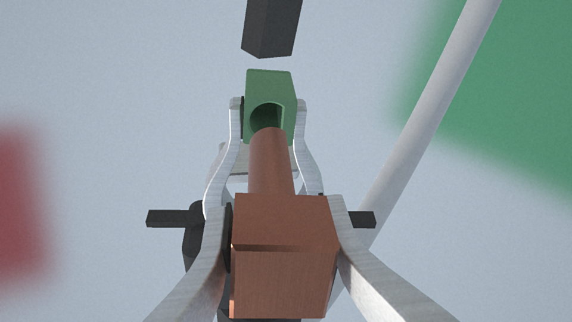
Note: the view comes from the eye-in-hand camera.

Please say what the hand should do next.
It's lined up and straight, so slide it straight in.
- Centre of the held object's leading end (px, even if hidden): (271, 146)
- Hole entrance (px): (269, 122)
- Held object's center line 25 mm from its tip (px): (274, 184)
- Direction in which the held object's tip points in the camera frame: [-0.07, -0.51, 0.86]
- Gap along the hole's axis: 20.8 mm
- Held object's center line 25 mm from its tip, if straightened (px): (273, 184)
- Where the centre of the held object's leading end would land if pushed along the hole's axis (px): (269, 122)
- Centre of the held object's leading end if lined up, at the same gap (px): (271, 146)
